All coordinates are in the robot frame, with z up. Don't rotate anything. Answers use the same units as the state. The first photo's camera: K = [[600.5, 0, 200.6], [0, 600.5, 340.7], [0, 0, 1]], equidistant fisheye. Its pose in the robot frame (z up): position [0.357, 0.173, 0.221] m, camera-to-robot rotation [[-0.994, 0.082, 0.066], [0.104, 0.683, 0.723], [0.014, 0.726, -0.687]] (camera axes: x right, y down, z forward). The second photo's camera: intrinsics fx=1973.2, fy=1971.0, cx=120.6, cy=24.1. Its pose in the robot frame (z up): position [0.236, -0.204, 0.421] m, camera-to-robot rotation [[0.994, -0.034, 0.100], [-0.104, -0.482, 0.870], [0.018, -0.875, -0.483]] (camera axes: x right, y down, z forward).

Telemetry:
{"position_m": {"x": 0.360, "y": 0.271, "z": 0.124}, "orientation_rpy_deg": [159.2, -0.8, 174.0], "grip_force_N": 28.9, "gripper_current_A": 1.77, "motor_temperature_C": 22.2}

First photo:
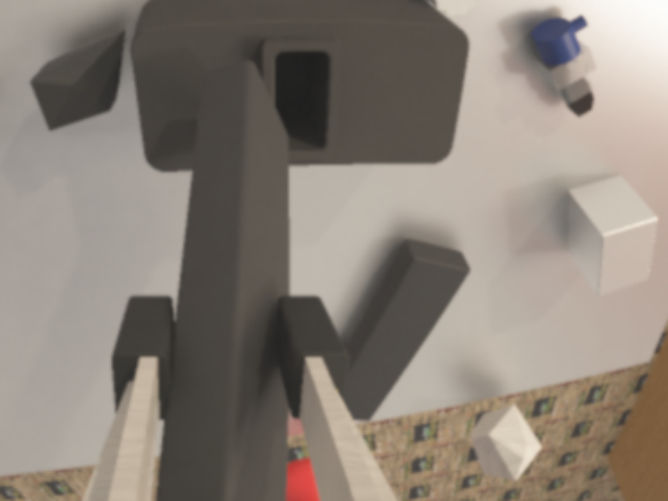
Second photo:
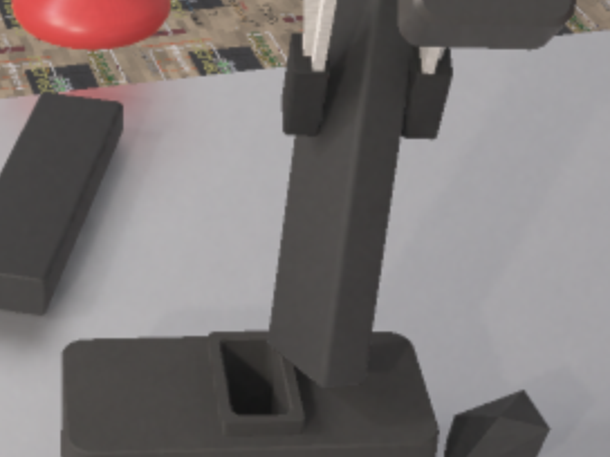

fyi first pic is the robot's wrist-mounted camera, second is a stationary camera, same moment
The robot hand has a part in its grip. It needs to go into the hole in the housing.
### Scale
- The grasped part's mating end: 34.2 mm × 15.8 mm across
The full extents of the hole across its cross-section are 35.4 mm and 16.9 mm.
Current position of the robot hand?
{"x": 0.360, "y": 0.271, "z": 0.124}
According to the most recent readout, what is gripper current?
1.77 A
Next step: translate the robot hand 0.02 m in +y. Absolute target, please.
{"x": 0.360, "y": 0.291, "z": 0.124}
